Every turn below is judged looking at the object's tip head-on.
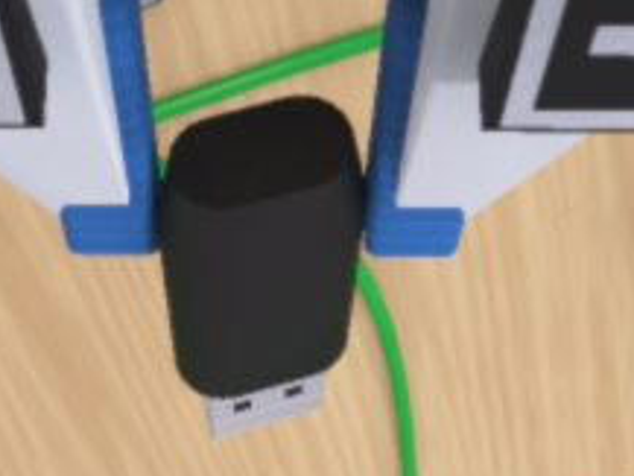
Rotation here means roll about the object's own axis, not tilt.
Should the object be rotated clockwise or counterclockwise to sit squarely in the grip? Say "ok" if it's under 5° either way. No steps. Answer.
counterclockwise
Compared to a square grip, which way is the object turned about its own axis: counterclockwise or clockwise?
clockwise
